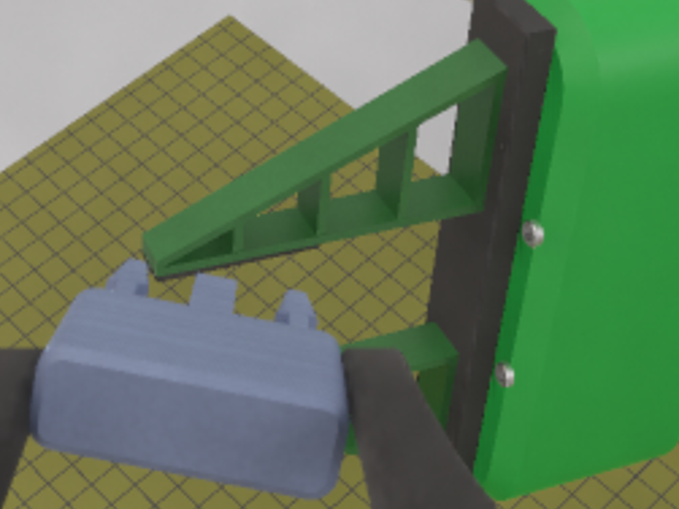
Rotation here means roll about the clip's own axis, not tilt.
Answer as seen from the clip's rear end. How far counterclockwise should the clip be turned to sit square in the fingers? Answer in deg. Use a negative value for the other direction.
+11
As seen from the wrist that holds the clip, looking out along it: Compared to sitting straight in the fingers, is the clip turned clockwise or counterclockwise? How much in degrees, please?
11° clockwise
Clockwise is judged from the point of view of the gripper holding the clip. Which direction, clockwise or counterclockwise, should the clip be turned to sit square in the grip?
counterclockwise
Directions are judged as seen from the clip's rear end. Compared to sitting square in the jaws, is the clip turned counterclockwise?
no
